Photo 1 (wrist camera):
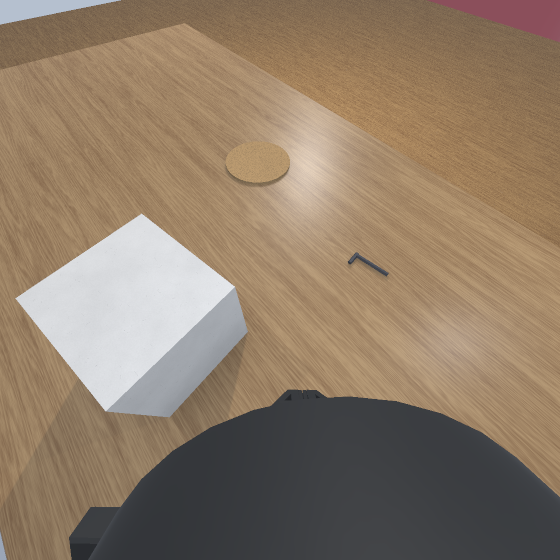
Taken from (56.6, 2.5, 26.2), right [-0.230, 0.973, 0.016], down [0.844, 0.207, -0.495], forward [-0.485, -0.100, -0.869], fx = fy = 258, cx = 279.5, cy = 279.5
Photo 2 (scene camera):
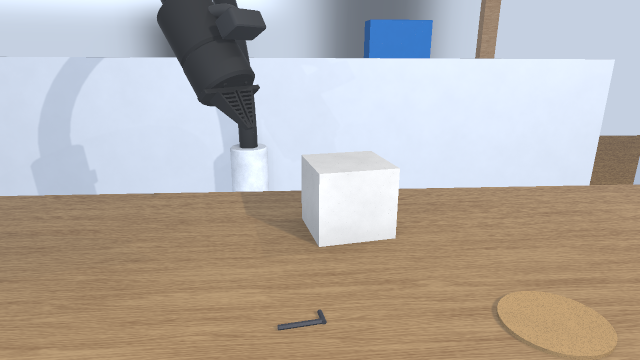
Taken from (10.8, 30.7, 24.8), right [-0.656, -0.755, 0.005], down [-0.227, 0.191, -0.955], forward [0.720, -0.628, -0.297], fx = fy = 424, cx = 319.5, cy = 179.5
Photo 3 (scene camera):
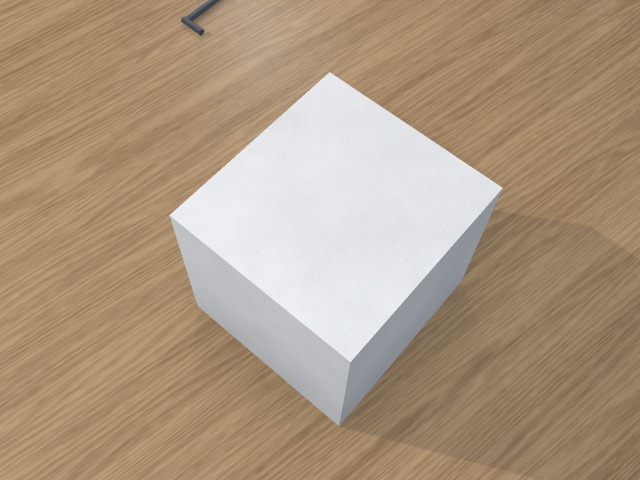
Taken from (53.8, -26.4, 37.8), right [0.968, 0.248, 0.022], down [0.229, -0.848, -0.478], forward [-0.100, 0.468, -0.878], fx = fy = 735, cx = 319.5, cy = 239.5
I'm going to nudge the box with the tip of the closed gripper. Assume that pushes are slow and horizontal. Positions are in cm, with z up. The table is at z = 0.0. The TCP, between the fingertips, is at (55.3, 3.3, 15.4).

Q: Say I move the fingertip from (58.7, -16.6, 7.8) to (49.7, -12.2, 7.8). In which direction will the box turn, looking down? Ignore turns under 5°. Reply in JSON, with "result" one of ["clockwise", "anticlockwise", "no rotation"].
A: {"result": "clockwise"}
